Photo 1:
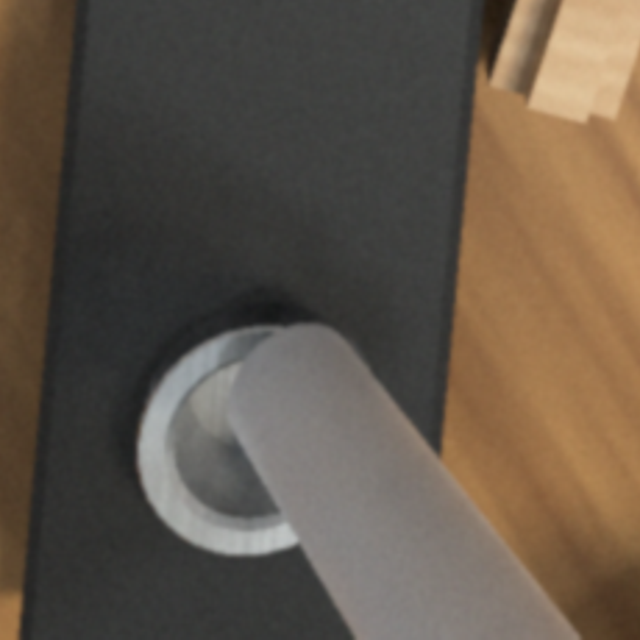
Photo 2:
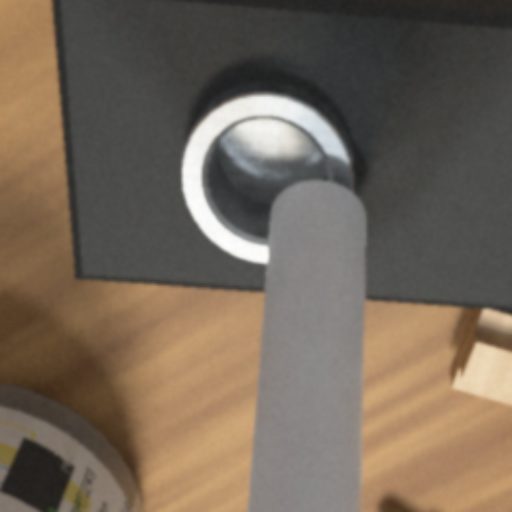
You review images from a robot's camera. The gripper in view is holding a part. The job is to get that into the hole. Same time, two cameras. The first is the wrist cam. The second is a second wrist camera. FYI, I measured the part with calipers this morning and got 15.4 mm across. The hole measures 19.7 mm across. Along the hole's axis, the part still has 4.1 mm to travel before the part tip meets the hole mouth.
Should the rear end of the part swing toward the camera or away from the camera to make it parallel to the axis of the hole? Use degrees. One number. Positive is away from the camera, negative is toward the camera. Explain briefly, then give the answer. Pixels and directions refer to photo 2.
Tip at (318, 218)
50 mm back along its center line: (306, 467)
If it were straight, that would be at (301, 366)
The difference has a component of 111.3 px away from the camera
At about 6.48 px/mm, that's 111.3 / 6.48 = 17.2 mm
Its rear end leans asin(17.2 / 50) = 20° that way, so its tip points toward the camera
Final answer: -20
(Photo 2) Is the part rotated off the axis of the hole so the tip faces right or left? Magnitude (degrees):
Left, 4°
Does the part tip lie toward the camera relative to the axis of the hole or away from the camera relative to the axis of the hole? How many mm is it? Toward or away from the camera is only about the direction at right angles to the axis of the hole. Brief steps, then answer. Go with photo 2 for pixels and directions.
Photo 2: tip at (318, 218), hole at (267, 183)
Photo 1: tip at (292, 389), hole at (256, 442)
Let g be the gap along the axis, d the offset away from photo 2's camera, and s the offset to the right in photo 2
s ≈ 9.0 mm
In photo 2 it looks 3.3 mm out along the axis: 0.35 g + 0.94 d - 0.06 s = 3.3
In photo 1 it looks -5.7 mm out along the axis: 0.48 g + 0.08 d - 0.87 s = -5.7
Solving: g = 4.0 mm, d = 2.6 mm
Final answer: Away, 2.6 mm
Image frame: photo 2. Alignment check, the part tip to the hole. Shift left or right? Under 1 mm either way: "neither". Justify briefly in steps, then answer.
Tip at (318, 218), hole at (267, 183)
Gap along the axis ≈ 4.1 mm
Pushed straight in, it lands at (319, 209)
Its miss has a component of 55.8 px right
Scale that way ≈ 6.17 px/mm
Offset = 55.8 / 6.17 = 9.0 mm
Final answer: Left
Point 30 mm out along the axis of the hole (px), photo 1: (236, 601)
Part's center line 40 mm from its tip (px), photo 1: (420, 574)
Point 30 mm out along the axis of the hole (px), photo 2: (251, 257)
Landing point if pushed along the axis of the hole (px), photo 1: (294, 372)
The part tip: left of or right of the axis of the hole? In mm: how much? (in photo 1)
Right, 3.5 mm
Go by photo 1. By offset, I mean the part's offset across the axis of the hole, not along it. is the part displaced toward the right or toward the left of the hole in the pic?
toward the right
